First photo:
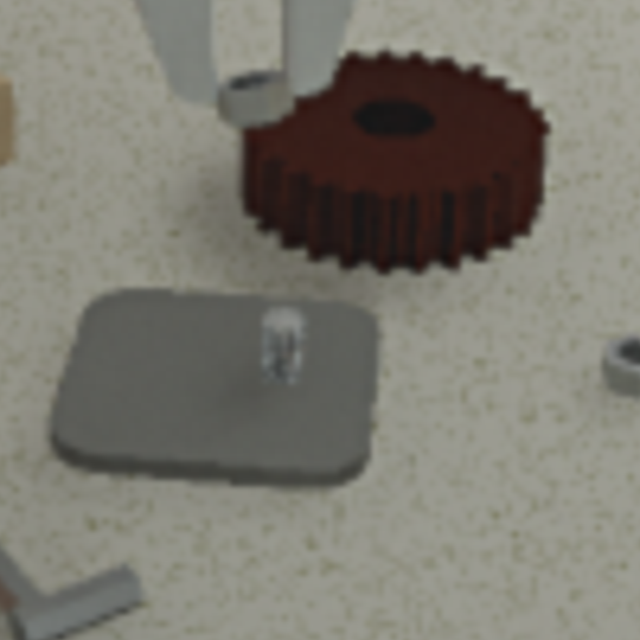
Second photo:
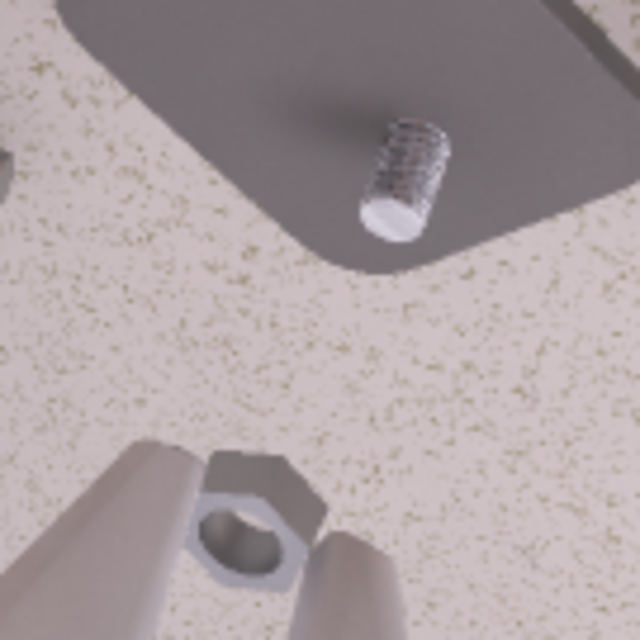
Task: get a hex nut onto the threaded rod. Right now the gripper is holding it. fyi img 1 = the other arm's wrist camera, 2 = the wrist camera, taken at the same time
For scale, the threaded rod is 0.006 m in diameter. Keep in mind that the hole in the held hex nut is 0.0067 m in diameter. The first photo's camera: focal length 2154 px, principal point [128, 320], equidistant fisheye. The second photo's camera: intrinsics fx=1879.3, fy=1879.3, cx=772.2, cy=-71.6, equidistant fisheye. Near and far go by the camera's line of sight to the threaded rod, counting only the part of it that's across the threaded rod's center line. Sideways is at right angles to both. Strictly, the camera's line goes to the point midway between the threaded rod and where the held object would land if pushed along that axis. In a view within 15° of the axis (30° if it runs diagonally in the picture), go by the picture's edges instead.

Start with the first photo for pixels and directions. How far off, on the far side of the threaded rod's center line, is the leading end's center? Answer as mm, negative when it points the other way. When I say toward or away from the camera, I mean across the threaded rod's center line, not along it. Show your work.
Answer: The first photo: leading end at [257, 115], threaded rod at [283, 319]
The second photo: leading end at [262, 498], threaded rod at [390, 221]
Let g be the gap along the axis, d the offset away from the first photo's camera, and s the offset to the right in the first photo
s ≈ -4.2 mm
In the first photo it looks 28.4 mm out along the axis: 0.83 g + 0.56 d = 28.4
In the second photo it looks 23.3 mm out along the axis: 0.8 g - 0.53 d + 0.29 s = 23.3
Solving: g = 32.4 mm, d = 2.7 mm
Final answer: 2.7

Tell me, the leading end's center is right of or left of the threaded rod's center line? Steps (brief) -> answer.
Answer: Leading end at [257, 115], threaded rod at [283, 319]
Gap along the axis ≈ 32.5 mm
Pushed straight on, it lands at [255, 308]
Its miss has a component of 28.5 px left
Scale that way ≈ 6.79 px/mm
Offset = 28.5 / 6.79 = 4.2 mm
Final answer: left

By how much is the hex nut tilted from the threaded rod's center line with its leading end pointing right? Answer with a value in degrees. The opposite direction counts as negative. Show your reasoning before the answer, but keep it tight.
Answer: Leading end at [257, 115]
10 mm back along its center line: [243, 47]
If it were straight, that would be at [257, 51]
The difference has a component of 14.8 px left
At about 7.25 px/mm, that's 14.8 / 7.25 = 2.0 mm
Its back end leans asin(2.0 / 10) = 12° that way, so its leading end points right
Final answer: 12

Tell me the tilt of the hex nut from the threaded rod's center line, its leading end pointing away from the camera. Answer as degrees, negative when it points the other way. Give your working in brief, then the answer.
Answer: If it were straight, the hex nut would be seen about 61° from end-on
It's seen about 73° from end-on
Its back end leans 73 - 61 = 12° farther from the camera, so its leading end points closer to the camera
Final answer: -12

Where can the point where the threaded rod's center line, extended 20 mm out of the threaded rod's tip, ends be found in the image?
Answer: [285, 201]

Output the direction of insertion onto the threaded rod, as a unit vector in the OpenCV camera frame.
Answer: [0.02, 0.83, 0.56]

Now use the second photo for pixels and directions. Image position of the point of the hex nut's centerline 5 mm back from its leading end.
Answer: [241, 542]

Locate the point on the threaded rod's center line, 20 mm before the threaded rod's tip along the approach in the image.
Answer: [327, 405]

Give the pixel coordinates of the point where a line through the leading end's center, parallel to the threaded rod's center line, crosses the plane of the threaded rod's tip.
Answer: [374, 183]
